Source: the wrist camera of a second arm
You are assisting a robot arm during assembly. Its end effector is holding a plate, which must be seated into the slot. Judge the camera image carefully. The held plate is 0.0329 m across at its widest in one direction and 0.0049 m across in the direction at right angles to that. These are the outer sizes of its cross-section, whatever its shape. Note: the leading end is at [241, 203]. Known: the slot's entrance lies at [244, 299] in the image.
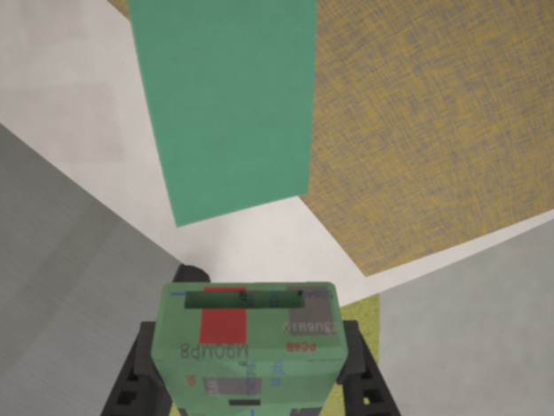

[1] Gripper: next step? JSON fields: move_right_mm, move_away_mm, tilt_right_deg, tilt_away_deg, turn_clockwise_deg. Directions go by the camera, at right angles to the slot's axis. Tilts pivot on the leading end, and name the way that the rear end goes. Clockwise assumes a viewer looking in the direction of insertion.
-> {"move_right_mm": 0.2, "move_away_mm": -5.5, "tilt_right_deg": 3, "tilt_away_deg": 2, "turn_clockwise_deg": 19}
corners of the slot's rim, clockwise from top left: [186, 290], [302, 290], [305, 308], [183, 308]
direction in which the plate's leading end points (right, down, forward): [0.04, 0.65, 0.76]
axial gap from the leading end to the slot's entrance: 30 mm
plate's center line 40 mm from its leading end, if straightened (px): [239, 33]
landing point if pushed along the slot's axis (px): [243, 285]
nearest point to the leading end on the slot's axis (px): [242, 218]
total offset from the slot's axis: 5 mm
